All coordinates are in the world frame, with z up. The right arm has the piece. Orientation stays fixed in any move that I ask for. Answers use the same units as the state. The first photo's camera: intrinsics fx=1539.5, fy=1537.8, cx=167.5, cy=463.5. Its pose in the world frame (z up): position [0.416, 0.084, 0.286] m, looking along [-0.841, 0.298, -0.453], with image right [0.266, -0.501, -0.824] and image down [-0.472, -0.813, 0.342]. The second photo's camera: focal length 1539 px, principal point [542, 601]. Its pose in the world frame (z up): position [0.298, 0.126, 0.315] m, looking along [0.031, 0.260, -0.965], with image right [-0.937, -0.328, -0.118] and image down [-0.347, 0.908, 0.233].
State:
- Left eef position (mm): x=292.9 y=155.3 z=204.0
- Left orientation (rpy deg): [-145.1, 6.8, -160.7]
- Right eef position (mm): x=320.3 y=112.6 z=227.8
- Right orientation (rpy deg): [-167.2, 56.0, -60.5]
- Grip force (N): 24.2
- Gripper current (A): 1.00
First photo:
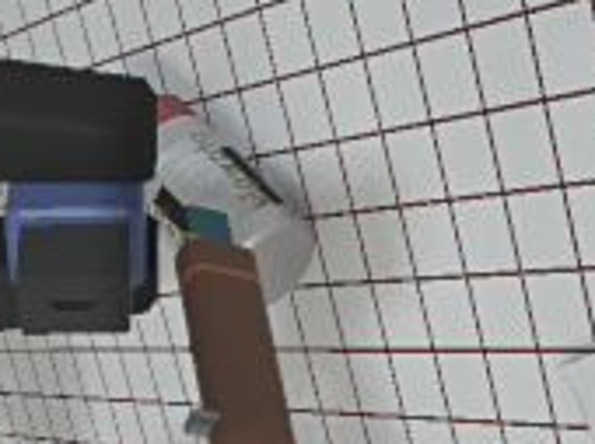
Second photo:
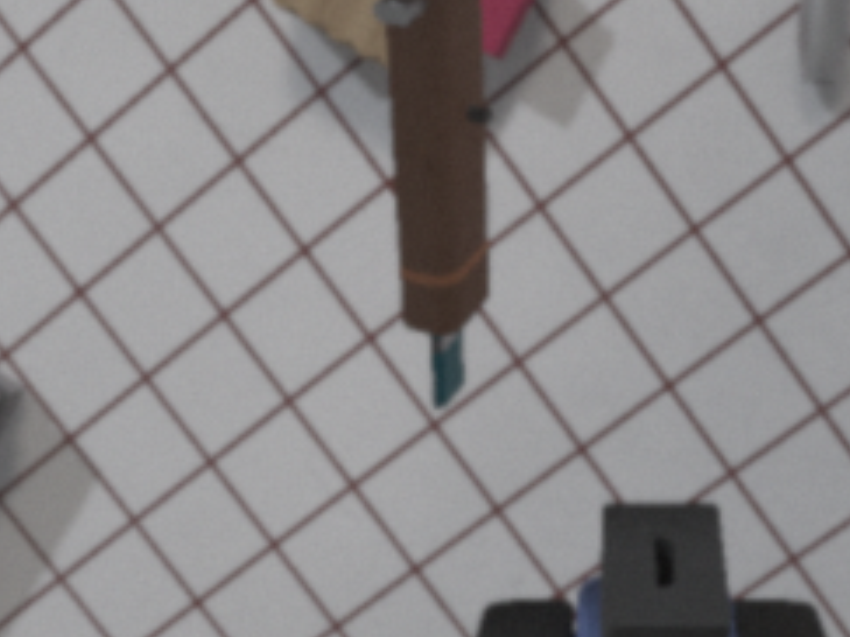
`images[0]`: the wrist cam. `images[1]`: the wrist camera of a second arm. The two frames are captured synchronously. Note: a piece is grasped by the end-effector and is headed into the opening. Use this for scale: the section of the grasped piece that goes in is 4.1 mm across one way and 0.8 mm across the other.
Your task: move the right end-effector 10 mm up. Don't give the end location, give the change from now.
x=0.0 y=0.0 z=10.0
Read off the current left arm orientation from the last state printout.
[-145.1, 6.8, -160.7]
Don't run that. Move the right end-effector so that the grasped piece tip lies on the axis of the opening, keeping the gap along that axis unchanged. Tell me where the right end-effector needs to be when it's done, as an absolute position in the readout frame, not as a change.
x=303.7 y=114.2 z=236.6
